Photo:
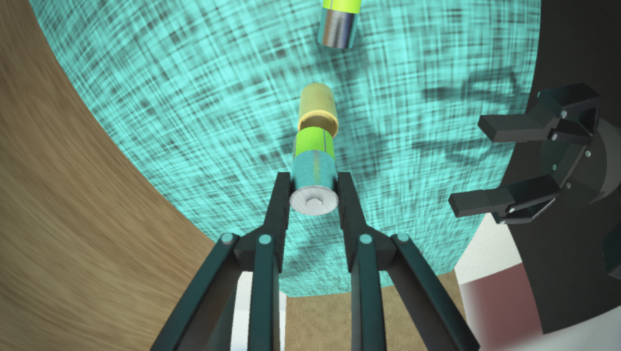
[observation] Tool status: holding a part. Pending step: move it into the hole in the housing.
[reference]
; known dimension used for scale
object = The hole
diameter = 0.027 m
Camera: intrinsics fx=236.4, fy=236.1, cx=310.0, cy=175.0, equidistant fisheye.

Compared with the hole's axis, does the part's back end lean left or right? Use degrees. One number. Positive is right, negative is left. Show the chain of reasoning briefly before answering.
Tip at [313, 142]
50 mm back along its center line: [314, 202]
If it were straight, that would be at [314, 202]
The difference has a component of 0.0 px left
At about 1.91 px/mm, that's 0.0 / 1.91 = 0.0 mm
Its back end leans asin(0.0 / 50) = 0° that way
Answer: 0

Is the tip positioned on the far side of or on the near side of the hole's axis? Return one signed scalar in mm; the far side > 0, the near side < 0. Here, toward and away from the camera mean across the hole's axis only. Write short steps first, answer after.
Tip at [313, 142], hole at [318, 128]
Gap along the axis ≈ 16.9 mm
Pushed straight in, it lands at [313, 128]
Its miss has a component of 0.2 px to the near side
Scale that way ≈ 1.12 px/mm
Offset = 0.2 / 1.12 = 0.2 mm
Answer: -0.2
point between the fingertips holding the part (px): [313, 183]
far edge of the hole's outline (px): [318, 142]
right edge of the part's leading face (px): [332, 142]
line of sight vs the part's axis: 38°
